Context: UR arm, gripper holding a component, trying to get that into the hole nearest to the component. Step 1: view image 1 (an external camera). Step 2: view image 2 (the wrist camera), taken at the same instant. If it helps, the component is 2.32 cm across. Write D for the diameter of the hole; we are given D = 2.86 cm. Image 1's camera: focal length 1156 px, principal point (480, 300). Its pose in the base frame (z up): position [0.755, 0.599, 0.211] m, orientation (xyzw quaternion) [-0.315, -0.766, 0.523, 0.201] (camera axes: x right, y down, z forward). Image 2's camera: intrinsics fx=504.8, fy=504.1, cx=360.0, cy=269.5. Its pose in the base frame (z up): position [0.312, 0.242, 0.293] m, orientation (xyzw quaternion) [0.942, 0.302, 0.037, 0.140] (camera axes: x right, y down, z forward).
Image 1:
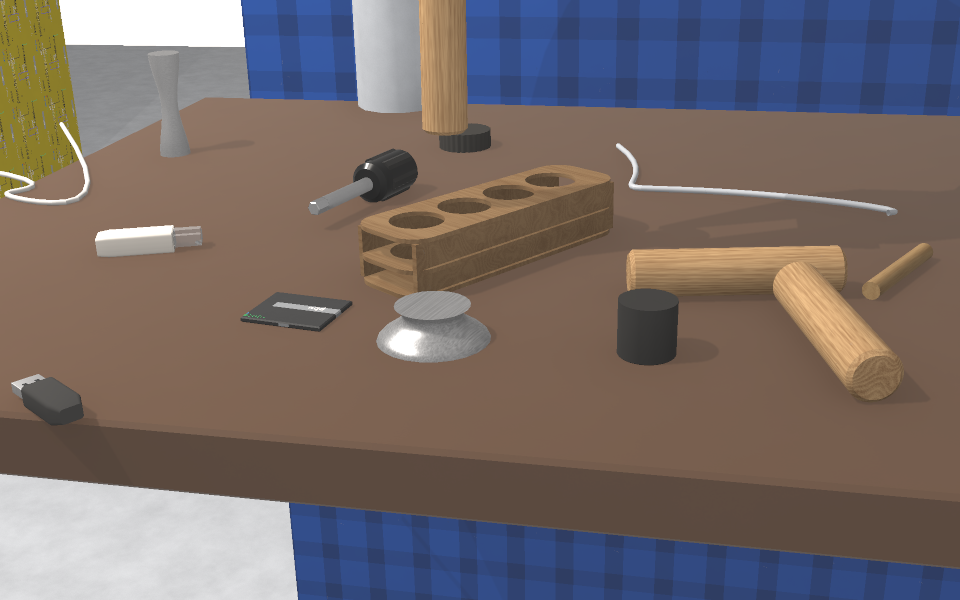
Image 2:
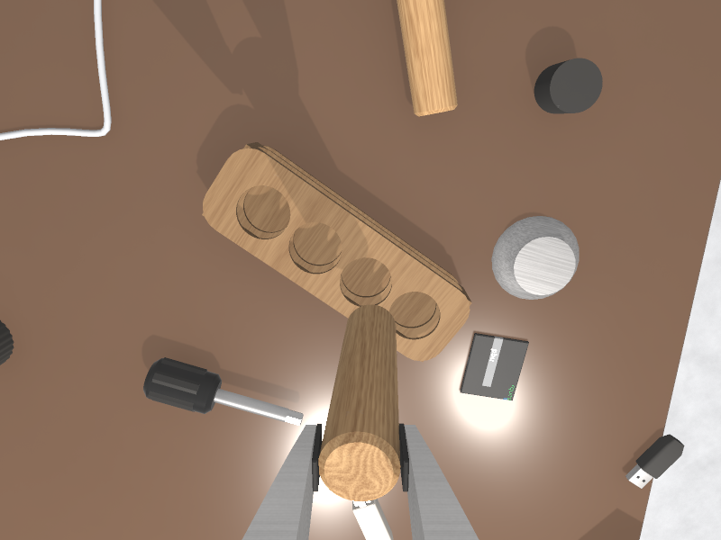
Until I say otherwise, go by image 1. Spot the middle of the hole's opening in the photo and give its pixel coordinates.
(464, 205)

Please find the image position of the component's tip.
(445, 131)

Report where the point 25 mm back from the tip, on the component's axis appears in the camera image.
(444, 82)

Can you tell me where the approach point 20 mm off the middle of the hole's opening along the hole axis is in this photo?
(463, 168)

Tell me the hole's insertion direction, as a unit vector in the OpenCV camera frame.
[0.02, 0.93, 0.37]

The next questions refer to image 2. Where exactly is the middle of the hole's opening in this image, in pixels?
(365, 282)

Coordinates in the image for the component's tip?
(371, 325)

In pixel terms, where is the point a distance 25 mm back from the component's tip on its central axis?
(369, 348)

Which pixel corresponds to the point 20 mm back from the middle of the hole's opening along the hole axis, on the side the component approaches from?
(365, 295)

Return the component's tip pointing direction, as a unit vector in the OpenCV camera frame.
[0.05, -0.28, 0.96]

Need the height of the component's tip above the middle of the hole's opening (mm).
40

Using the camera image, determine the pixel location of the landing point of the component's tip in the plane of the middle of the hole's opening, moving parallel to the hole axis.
(370, 297)

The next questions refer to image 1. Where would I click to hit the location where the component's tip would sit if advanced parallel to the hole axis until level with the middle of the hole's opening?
(447, 206)

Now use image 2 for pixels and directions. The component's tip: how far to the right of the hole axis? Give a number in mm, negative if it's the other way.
3

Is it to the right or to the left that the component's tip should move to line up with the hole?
left

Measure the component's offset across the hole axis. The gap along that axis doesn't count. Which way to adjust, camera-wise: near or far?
Near.

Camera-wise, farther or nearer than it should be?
Farther

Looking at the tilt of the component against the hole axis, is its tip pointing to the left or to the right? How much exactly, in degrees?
2° right

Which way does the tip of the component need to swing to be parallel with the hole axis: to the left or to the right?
left

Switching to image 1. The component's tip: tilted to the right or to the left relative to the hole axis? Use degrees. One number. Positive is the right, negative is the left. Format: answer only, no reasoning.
-1
